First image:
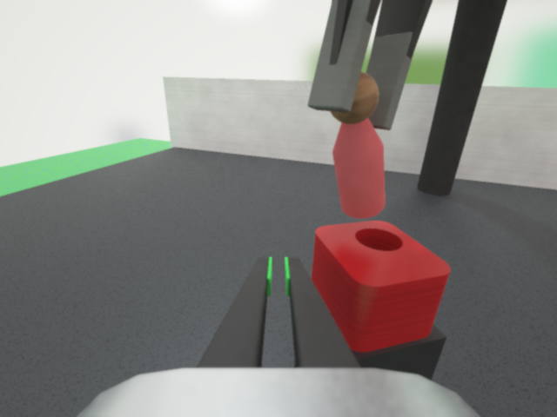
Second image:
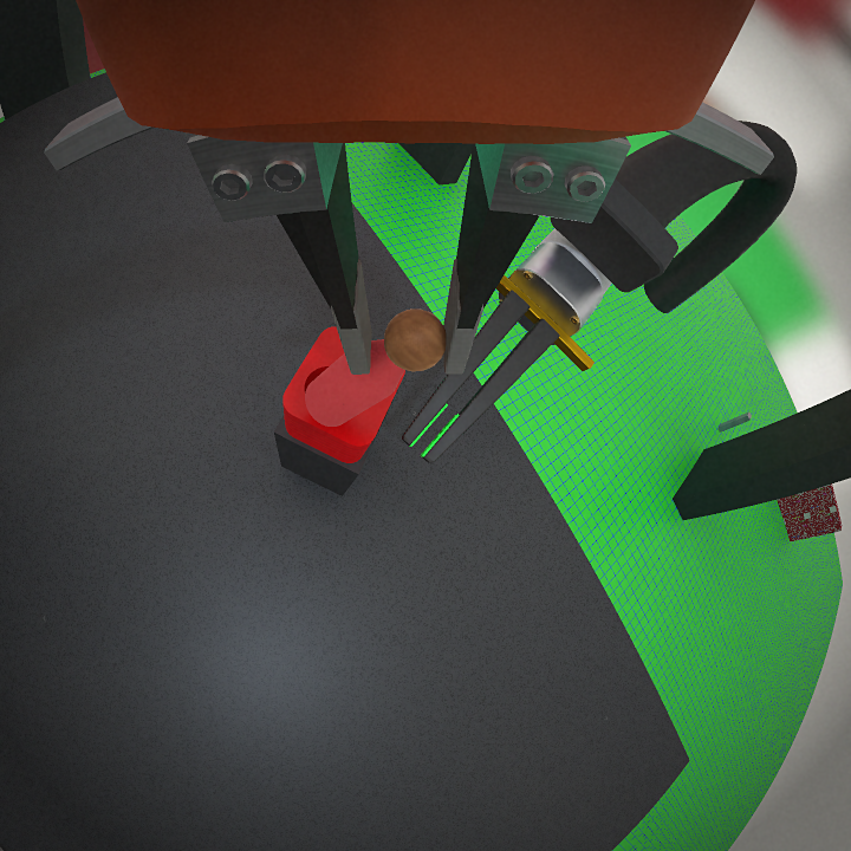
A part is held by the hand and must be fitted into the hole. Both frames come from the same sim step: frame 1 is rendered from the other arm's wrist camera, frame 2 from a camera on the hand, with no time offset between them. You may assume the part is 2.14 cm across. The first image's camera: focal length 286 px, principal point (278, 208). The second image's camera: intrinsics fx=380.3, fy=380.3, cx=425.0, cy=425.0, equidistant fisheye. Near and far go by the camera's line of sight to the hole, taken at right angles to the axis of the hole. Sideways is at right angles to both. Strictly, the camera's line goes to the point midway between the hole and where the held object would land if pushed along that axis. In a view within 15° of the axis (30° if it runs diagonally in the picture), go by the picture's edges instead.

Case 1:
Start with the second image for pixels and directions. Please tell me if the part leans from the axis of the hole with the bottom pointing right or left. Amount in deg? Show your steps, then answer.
Bottom at (327, 402)
50 mm back along its center line: (404, 347)
If it were straight, that would be at (341, 338)
The difference has a component of 65.0 px right
At about 3.3 px/mm, that's 65.0 / 3.3 = 19.7 mm
Its top leans asin(19.7 / 50) = 23° that way, so its bottom points left
Final answer: left, 23°

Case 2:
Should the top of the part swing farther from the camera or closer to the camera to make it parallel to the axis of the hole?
closer

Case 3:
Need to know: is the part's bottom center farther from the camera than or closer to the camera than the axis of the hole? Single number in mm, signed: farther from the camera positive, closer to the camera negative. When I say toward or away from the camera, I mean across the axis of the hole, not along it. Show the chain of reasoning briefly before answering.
The second image: bottom at (327, 402), hole at (329, 388)
The first image: bottom at (362, 204), hole at (378, 238)
Let g be the gap along the axis, d the offset away from the second image's camera, and s the offset to the right in the second image
s ≈ 0.7 mm
In the second image it looks -5.5 mm out along the axis: 0.41 g + 0.91 d = -5.5
In the first image it looks 15.4 mm out along the axis: 0.89 g - 0.26 d - 0.37 s = 15.4
Solving: g = 14.0 mm, d = -12.3 mm
Final answer: -12.3
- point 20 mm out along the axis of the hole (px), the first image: (385, 201)
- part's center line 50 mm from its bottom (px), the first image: (353, 110)
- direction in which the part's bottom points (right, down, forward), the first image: [0.26, 0.73, 0.63]
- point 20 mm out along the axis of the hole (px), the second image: (333, 368)
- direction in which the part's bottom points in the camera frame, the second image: [-0.66, 0.30, 0.69]
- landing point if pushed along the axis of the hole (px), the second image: (325, 414)
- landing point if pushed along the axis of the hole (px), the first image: (358, 228)
